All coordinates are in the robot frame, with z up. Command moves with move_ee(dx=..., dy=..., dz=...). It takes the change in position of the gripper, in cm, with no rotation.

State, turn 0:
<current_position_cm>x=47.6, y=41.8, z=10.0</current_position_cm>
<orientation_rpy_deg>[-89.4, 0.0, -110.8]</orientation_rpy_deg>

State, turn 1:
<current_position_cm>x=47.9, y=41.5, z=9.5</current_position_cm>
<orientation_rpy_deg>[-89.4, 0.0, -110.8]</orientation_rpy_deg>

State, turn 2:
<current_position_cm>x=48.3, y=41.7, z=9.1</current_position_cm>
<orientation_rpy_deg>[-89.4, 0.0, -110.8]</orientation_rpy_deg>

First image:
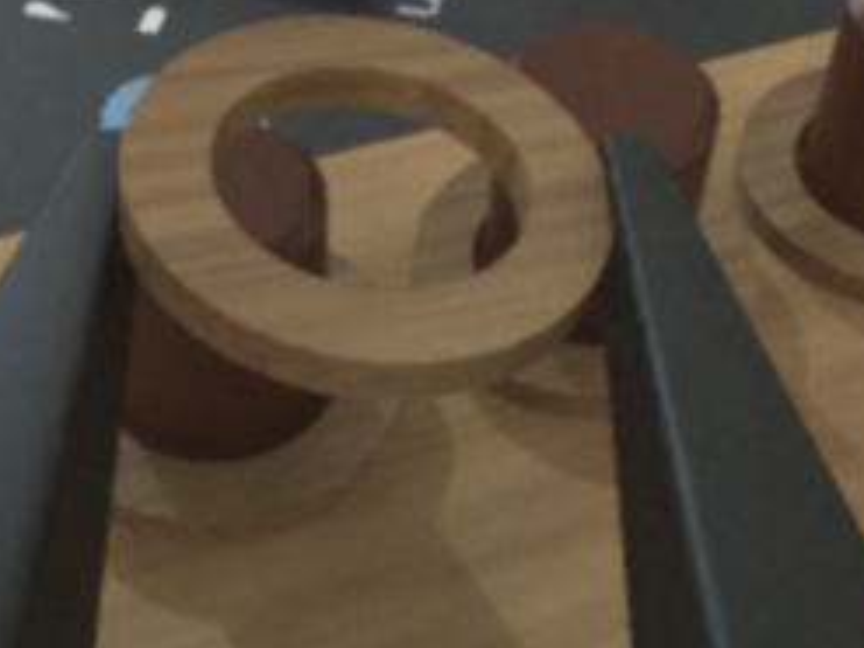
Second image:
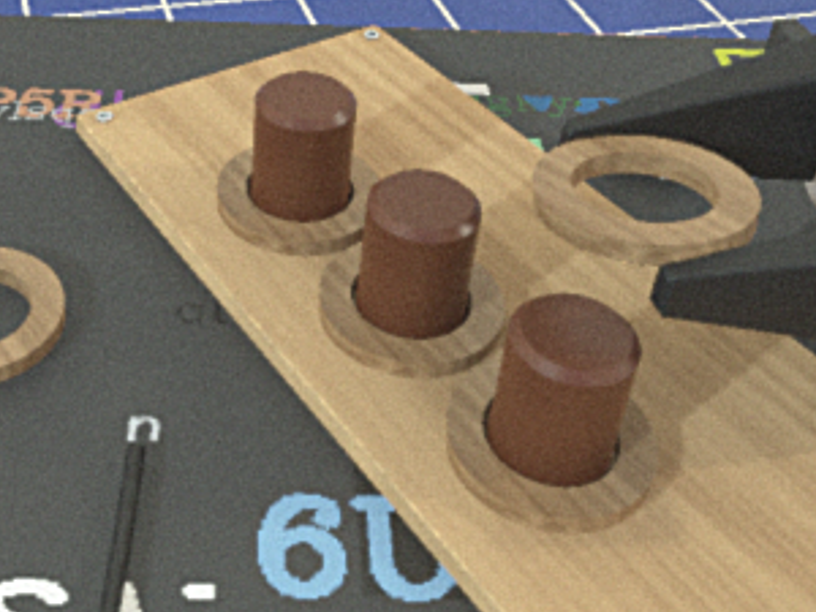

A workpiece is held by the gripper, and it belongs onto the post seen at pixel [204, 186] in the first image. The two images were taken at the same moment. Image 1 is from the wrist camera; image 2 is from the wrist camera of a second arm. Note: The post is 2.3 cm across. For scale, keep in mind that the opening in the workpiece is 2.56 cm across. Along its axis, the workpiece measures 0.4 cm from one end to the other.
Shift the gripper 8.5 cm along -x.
move_ee(dx=-8.5, dy=0.0, dz=0.0)

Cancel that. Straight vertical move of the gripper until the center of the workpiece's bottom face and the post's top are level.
move_ee(dx=0.0, dy=0.0, dz=-1.4)
